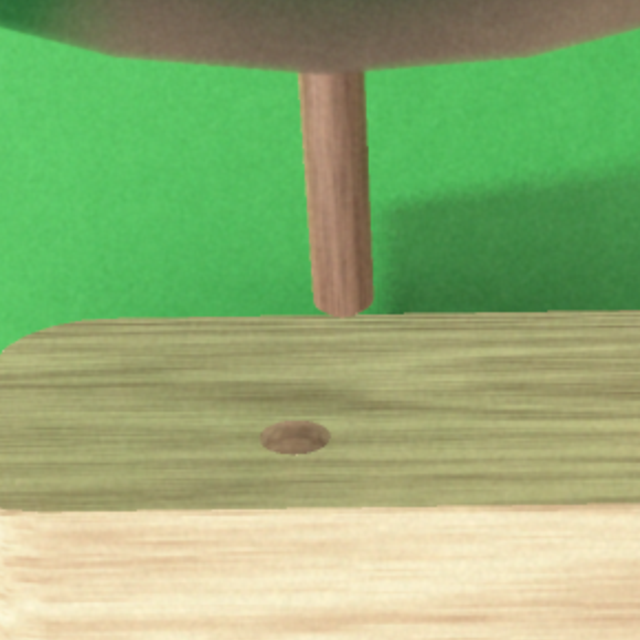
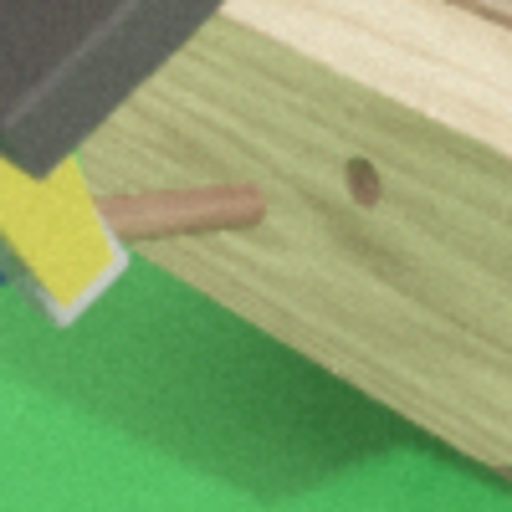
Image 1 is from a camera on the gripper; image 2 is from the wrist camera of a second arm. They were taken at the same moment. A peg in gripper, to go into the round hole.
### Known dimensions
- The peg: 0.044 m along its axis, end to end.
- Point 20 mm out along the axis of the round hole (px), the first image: [289, 212]
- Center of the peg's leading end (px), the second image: [253, 204]
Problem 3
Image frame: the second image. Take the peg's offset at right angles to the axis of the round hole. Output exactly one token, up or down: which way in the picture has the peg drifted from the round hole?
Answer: up
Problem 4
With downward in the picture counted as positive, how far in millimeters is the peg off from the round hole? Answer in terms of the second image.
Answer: -1.8 mm
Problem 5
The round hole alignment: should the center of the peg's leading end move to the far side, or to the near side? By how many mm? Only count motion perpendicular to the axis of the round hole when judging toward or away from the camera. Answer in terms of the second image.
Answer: Near side, 4.0 mm
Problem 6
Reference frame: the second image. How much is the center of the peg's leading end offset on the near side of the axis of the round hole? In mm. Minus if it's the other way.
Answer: -4.0
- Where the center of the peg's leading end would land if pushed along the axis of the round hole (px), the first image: [345, 432]
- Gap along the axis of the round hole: 11.8 mm
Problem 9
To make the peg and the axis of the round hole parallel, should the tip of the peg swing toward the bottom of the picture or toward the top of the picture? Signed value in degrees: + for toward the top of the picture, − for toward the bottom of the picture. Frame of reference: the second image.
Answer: 10
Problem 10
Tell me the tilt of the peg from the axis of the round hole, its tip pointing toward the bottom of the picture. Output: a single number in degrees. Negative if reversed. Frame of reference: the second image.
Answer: 10
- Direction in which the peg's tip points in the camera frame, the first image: [0.05, 0.83, 0.56]
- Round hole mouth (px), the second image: [362, 182]
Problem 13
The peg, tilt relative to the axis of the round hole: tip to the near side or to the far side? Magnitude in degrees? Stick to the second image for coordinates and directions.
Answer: Far side, 9 degrees
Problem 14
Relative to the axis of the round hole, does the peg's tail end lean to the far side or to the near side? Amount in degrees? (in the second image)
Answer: Near side, 9 degrees
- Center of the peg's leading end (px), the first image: [343, 303]
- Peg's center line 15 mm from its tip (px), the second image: [147, 216]
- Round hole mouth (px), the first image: [294, 437]
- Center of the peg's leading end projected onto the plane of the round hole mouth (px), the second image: [336, 174]
